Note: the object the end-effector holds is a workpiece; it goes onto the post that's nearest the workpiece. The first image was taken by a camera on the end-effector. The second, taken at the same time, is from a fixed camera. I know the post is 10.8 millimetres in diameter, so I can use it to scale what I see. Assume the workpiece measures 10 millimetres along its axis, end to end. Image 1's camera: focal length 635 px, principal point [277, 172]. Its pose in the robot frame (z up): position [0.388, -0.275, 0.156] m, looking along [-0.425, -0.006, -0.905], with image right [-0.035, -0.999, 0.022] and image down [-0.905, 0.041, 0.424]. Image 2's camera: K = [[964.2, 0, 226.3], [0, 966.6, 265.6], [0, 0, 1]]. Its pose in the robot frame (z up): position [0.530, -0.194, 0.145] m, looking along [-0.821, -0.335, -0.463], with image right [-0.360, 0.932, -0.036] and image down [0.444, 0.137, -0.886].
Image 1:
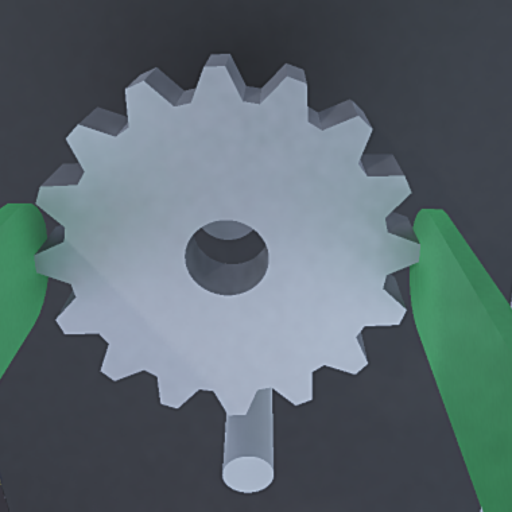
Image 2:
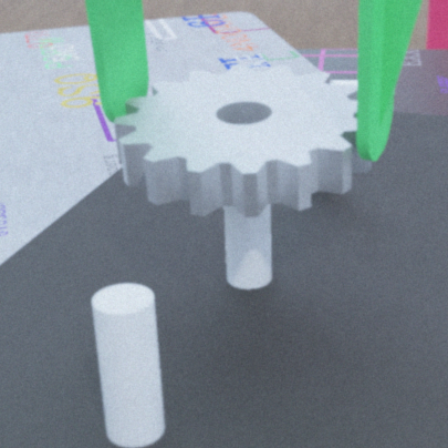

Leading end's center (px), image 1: [231, 230]
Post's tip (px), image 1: [227, 212]
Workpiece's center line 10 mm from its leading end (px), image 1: [227, 258]
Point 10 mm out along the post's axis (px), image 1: [224, 243]
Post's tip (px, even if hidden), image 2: [246, 168]
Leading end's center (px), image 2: [245, 153]
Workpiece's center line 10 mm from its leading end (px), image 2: [243, 113]
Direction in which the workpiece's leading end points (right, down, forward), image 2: [0.05, 0.84, 0.54]
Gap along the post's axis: 2.9 mm
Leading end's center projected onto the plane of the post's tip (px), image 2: [246, 165]
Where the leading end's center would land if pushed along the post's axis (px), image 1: [232, 221]
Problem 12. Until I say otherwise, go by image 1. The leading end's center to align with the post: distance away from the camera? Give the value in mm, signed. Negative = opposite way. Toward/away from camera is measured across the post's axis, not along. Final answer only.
-1.7
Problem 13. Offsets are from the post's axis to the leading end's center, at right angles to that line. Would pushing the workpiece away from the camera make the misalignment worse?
Yes
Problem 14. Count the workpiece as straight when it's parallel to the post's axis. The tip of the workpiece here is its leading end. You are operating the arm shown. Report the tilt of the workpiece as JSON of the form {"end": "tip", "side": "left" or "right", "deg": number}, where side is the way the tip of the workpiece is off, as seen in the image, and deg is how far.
{"end": "tip", "side": "right", "deg": 1.7}
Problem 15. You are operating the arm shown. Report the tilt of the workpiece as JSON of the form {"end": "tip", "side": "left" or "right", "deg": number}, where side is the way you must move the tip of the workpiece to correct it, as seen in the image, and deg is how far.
{"end": "tip", "side": "left", "deg": 1.7}
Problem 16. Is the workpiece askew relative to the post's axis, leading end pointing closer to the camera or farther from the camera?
Farther
